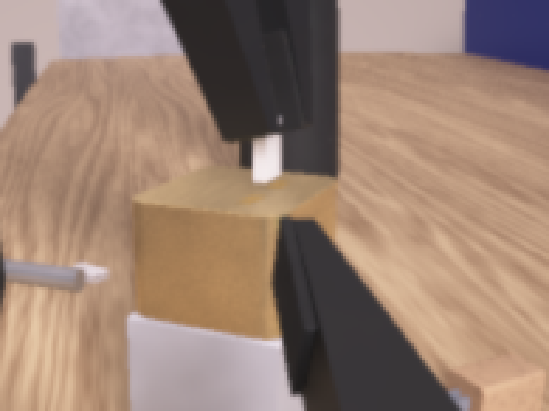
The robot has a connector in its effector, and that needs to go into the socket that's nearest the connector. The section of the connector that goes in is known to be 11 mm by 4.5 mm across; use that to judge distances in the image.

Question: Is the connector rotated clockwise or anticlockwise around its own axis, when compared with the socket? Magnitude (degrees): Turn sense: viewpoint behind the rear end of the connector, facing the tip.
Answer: Can't tell exactly from this view: somewhere between 20.0° clockwise and 18.0° anticlockwise. A closer look or another angle would help.
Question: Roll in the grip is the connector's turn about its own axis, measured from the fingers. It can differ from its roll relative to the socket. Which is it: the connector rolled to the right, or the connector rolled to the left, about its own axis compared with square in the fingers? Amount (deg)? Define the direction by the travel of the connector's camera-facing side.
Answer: Unclear from this view: somewhere between 21.0° left and 16.0° right. I'd look again from closer, or from another side.
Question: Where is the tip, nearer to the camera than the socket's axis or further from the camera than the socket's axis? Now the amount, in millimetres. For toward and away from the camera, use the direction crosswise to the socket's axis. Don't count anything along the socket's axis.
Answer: Can't tell exactly from this view: somewhere between 14.0 mm nearer and 3.0 mm further. A closer look or another angle would help.
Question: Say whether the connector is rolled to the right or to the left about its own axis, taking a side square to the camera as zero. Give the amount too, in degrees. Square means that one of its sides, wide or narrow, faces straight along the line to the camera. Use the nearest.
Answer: Can't tell exactly from this view: somewhere between 52.0° left and 15.0° left. I'd look again from closer, or from another side.
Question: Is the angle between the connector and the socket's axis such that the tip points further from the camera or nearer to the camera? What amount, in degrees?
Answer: 1.6° further
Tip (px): (267, 178)
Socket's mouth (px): (278, 184)
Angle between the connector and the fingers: 14.0°
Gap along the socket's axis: 2.4 mm
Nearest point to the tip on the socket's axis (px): (278, 176)
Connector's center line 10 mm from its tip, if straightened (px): (267, 146)
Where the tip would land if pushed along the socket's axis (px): (267, 185)
